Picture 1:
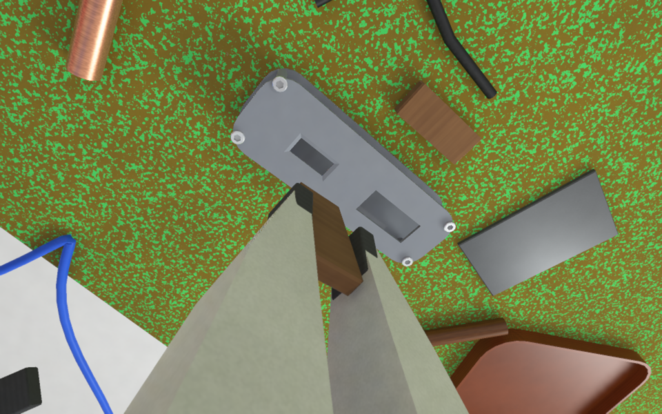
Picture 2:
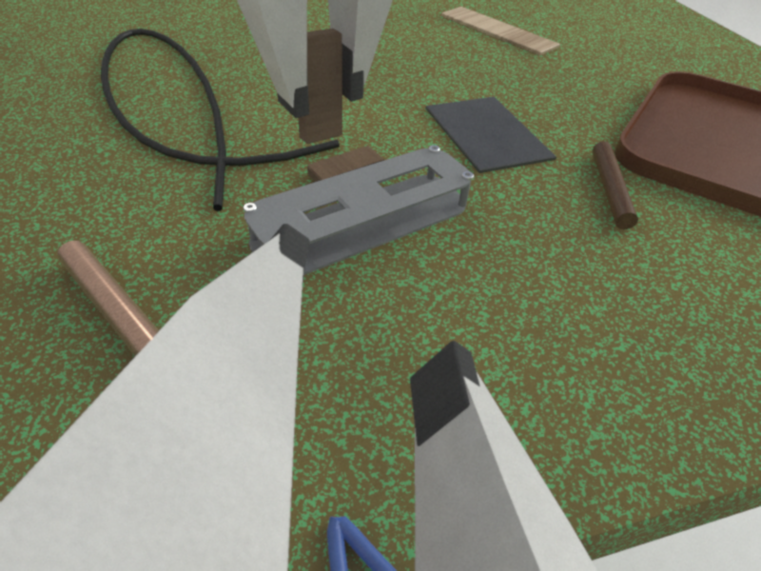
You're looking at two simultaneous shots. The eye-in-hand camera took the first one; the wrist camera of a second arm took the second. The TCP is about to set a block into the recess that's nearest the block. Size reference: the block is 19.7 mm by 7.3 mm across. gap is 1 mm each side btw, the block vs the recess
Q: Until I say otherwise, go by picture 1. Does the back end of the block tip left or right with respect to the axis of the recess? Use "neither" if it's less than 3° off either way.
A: right
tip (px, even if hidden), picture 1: [314, 200]
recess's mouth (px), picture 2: [324, 208]
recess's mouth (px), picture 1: [312, 158]
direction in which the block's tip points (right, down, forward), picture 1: [-0.15, -0.50, 0.86]

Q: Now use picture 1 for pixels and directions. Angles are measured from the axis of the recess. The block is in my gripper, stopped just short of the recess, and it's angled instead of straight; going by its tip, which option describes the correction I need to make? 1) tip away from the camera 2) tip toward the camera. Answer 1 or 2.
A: 2

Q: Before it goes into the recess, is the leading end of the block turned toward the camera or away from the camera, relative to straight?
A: away
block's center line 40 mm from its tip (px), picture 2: [318, 51]
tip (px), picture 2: [321, 138]
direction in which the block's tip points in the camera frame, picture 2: [-0.04, 0.76, 0.65]
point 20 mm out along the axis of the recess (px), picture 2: [323, 177]
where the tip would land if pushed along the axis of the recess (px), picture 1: [312, 157]
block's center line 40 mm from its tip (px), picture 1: [328, 260]
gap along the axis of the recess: 42.3 mm
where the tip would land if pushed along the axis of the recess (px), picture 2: [323, 208]

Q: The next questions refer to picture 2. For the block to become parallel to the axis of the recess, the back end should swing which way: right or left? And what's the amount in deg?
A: left, 0.3°
